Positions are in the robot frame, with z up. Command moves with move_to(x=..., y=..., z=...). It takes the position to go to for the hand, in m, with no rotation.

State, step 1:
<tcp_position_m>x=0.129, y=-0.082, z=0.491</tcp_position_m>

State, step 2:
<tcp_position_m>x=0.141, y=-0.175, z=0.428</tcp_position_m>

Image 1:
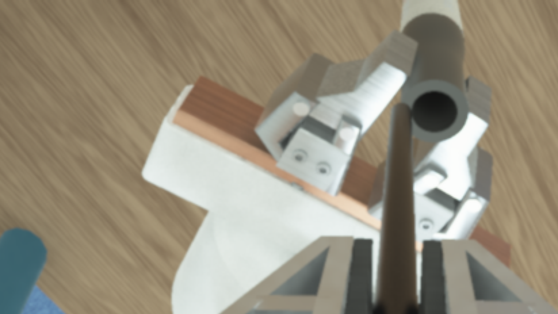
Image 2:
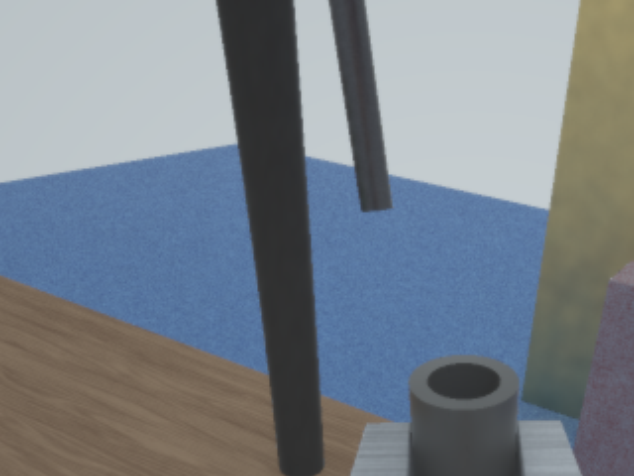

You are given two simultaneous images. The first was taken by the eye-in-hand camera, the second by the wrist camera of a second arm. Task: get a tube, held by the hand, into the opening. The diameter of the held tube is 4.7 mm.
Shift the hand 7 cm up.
move_to(x=0.141, y=-0.175, z=0.498)
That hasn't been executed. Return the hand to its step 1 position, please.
move_to(x=0.129, y=-0.082, z=0.491)
